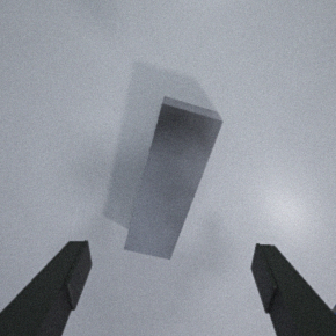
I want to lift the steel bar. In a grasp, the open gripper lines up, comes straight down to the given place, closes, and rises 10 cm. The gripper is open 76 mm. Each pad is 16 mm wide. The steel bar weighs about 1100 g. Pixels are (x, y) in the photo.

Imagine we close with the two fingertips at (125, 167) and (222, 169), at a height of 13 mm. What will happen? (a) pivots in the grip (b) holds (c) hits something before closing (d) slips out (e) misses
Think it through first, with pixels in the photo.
Way in: clear.
The fingers overlap it by 12 mm from their tips.
Width at the pads: 47 mm
Once gripped, the pads press on it about 15° from head-on.
Weight: about 1100 g
Center of mass: (167, 185), 16 mm horizontally from the middle of where it's gripped
That's more twist than the pads can resist.
Answer: a
